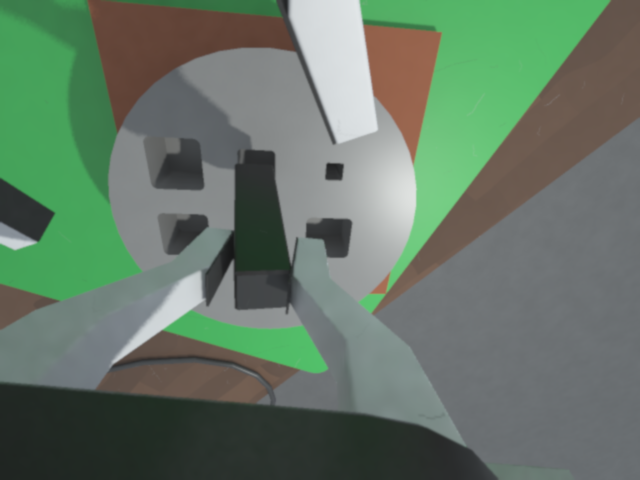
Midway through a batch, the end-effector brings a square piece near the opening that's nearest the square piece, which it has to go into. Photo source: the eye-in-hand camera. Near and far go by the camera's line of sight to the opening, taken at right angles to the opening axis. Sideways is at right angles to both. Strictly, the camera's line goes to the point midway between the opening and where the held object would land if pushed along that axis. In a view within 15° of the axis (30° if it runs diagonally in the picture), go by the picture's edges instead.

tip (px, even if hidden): (253, 180)
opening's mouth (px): (256, 168)
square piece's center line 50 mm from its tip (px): (259, 251)
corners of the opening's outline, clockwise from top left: (236, 148), (275, 150), (275, 186), (238, 185)
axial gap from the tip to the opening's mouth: 18.6 mm
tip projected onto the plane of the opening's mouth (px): (257, 167)
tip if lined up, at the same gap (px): (253, 180)

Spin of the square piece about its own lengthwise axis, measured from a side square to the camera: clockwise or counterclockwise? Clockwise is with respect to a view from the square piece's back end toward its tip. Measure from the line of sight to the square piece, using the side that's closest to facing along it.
clockwise

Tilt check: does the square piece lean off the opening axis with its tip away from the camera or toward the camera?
toward

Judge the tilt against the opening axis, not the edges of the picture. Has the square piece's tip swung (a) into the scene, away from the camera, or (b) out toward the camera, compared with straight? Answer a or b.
b

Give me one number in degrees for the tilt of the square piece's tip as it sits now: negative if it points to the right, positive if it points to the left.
+10°

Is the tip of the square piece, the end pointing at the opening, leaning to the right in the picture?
No

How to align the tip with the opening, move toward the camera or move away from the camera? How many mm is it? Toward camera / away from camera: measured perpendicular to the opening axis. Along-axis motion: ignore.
away, 0.3 mm
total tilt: 12 degrees
